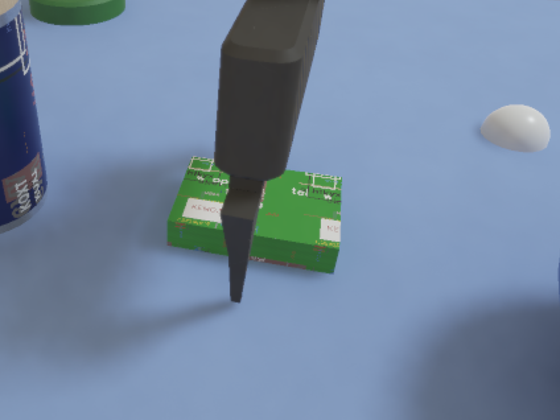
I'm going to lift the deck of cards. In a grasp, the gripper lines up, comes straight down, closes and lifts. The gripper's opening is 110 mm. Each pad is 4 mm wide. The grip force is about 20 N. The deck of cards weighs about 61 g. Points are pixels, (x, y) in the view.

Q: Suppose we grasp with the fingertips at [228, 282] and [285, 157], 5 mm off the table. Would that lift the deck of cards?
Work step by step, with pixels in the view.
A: Way in: clear.
The fingers overlap it by 12 mm from their tips.
Width at the pads: 58 mm
Once gripped, the pads press on it about 10° from head-on.
Weight: about 61 g
Center of mass: [256, 210], 2 mm horizontally from the middle of where it's gripped
The pads can hold that.
Answer: Yes.
